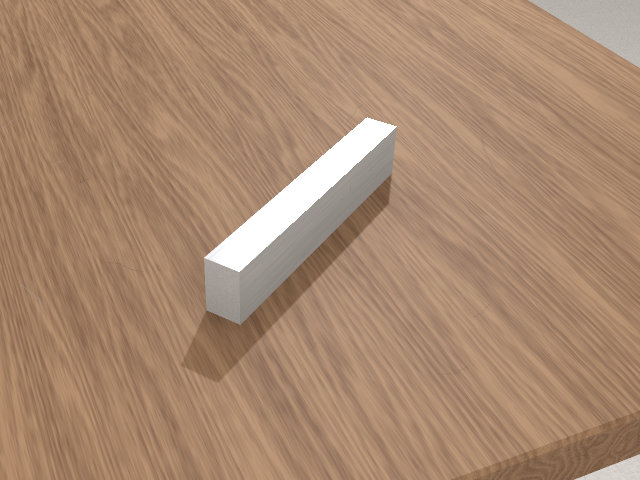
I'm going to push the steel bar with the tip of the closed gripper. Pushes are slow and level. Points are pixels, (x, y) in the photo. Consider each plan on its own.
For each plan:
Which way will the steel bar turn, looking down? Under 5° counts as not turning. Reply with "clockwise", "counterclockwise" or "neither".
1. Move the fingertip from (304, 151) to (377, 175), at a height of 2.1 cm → clockwise
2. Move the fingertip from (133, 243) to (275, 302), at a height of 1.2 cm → counterclockwise
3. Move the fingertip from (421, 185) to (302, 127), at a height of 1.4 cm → counterclockwise
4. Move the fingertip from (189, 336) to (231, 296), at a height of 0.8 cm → neither
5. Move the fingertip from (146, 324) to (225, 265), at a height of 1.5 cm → neither
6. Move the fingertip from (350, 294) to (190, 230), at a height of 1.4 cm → clockwise
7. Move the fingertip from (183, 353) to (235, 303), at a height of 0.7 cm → neither
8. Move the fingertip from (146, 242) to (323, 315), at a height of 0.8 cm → counterclockwise
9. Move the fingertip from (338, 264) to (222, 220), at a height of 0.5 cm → clockwise
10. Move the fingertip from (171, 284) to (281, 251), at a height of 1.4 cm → counterclockwise
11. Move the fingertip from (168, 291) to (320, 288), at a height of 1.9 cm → counterclockwise
